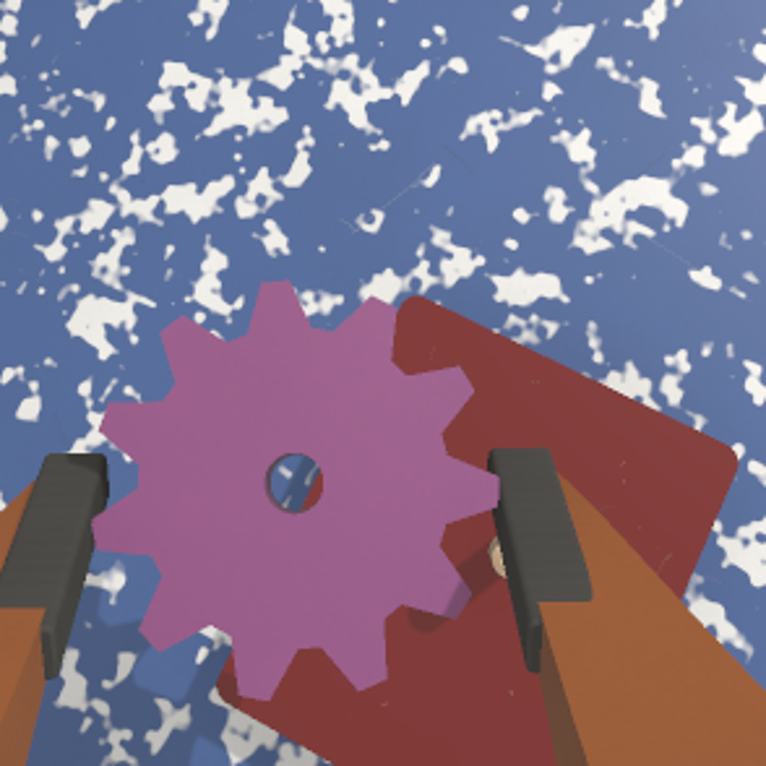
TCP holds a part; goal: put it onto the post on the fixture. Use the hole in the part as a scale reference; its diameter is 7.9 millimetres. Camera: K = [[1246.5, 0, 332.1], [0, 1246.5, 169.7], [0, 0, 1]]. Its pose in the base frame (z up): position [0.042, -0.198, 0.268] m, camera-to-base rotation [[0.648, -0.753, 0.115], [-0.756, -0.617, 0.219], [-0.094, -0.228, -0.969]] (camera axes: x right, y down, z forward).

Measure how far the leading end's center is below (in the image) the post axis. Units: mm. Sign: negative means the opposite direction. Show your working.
Leading end at x=297, y=482, post at x=511, y=559
Gap along the axis ≈ 45.9 mm
Pushed straight on, it lands at x=328, y=478
Its miss has a component of 80.2 px toward the top of the picture
Scale that way ≈ 5.79 px/mm
Offset = 80.2 / 5.79 = 13.9 mm
So: -13.9

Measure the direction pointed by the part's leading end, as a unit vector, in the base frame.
[-0.07, 0.07, -1.00]

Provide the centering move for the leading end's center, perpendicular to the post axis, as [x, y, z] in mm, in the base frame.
[10.7, -33.7, 0.0]

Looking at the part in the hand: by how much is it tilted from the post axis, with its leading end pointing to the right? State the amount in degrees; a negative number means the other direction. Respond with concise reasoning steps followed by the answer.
Leading end at x=297, y=482
10 mm back along its center line: x=295, y=482
If it were straight, that would be at x=288, y=483
The difference has a component of 6.8 px to the right
At about 7.18 px/mm, that's 6.8 / 7.18 = 0.9 mm
Its back end leans asin(0.9 / 10) = 5° that way, so its leading end points to the left
So: -5

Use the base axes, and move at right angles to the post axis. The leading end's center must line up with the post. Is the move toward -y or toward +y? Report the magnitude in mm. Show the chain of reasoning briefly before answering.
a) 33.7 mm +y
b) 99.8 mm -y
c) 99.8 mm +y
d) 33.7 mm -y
Move to the right ≈ 32.5 mm, along [0.65, -0.76, 0.00]
Move toward the bottom of the picture ≈ 13.9 mm, along [-0.76, -0.65, 0.00]
y: 32.5 × -0.76 + 13.9 × -0.65 = -33.7 mm
So: d
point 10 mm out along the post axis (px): x=513, y=564
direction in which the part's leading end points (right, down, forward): [0.00, 0.24, 0.97]
